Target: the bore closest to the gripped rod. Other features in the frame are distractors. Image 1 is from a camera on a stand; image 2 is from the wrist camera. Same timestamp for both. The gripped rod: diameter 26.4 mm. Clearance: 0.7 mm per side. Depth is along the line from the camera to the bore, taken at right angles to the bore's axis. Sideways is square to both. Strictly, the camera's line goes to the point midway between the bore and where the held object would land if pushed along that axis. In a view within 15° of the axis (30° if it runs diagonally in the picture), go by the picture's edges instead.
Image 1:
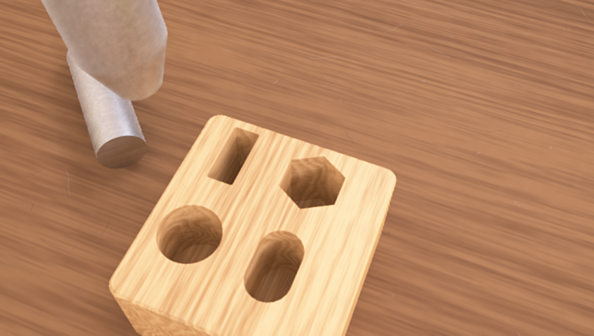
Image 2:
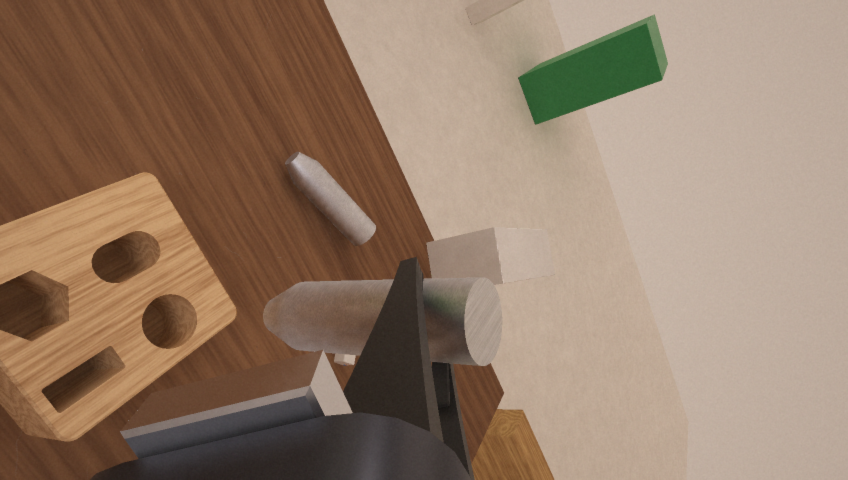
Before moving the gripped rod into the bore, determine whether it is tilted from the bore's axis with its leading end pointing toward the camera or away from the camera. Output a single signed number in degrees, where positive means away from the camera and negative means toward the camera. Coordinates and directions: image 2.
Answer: -3.6
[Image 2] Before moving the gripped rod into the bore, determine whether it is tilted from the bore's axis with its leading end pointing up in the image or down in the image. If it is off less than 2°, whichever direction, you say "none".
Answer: Up
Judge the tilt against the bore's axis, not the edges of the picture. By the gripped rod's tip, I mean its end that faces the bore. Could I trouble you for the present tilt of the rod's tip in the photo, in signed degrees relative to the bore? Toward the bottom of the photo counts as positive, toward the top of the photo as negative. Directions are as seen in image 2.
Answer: -7.1°
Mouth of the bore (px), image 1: (189, 233)
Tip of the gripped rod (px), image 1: (139, 83)
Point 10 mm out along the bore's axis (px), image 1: (186, 221)
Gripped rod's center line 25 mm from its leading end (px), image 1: (108, 15)
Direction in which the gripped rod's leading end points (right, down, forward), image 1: [0.11, 0.60, 0.79]
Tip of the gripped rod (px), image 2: (277, 314)
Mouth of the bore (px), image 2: (170, 321)
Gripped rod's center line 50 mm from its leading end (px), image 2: (374, 317)
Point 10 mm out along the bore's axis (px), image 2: (180, 319)
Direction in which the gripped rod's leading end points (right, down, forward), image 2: [-0.84, 0.06, 0.54]
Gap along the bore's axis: 88.3 mm
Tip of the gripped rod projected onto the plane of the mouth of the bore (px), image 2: (171, 331)
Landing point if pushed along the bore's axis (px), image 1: (182, 225)
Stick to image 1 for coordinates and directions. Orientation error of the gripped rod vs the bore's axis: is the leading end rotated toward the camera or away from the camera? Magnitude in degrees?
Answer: Toward, 5.3°
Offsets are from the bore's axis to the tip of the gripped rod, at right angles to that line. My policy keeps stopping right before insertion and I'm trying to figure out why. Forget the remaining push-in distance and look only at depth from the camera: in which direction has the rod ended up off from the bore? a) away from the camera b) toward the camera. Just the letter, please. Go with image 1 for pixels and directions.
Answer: a
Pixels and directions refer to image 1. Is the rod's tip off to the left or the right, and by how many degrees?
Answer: The right, 6.0°
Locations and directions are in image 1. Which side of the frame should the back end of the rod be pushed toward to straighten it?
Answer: Right
